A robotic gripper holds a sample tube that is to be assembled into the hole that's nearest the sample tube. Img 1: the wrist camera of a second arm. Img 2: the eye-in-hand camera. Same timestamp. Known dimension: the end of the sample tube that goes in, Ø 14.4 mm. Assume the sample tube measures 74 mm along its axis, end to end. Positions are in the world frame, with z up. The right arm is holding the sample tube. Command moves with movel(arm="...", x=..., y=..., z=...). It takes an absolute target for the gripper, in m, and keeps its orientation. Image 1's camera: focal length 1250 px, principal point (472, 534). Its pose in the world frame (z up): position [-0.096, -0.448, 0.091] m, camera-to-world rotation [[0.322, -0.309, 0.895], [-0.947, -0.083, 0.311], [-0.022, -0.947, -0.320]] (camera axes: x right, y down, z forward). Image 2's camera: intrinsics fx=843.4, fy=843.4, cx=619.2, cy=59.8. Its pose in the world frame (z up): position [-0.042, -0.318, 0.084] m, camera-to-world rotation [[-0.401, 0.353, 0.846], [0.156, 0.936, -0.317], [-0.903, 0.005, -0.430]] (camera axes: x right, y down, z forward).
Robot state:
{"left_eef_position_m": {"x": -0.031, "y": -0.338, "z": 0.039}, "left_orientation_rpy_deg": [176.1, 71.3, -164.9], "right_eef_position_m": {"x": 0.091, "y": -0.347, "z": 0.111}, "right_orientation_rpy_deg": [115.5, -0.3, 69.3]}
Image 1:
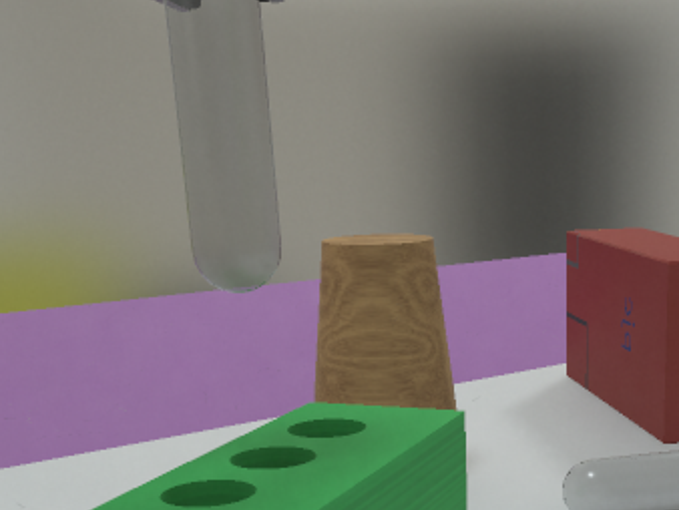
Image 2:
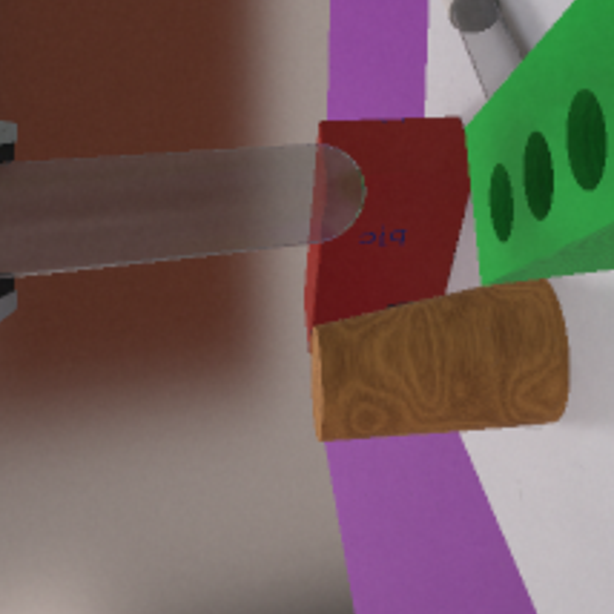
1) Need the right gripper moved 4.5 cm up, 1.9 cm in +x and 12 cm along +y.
movel(arm="right", x=0.110, y=-0.227, z=0.156)
